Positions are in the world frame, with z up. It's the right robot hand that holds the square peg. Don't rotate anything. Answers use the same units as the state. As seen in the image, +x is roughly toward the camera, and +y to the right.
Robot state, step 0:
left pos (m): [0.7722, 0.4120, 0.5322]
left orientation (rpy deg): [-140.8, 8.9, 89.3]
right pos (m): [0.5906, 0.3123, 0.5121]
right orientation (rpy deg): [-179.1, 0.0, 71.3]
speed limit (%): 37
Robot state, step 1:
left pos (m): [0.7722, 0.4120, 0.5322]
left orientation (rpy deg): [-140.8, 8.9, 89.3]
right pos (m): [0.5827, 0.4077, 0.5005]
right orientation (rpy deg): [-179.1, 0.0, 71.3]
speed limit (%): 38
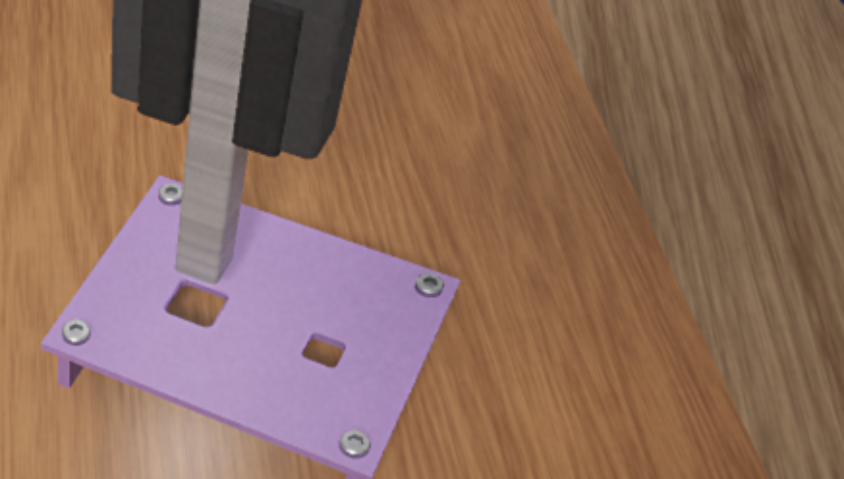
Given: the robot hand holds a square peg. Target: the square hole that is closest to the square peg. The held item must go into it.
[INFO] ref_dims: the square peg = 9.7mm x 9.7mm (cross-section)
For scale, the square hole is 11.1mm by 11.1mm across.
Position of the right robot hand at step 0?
[0.5906, 0.3123, 0.5121]
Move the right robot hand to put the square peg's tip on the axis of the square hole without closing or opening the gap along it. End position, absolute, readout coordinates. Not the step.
[0.5827, 0.4072, 0.5005]
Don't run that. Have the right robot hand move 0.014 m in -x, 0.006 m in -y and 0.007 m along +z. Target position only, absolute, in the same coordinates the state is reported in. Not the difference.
[0.5687, 0.4017, 0.5075]
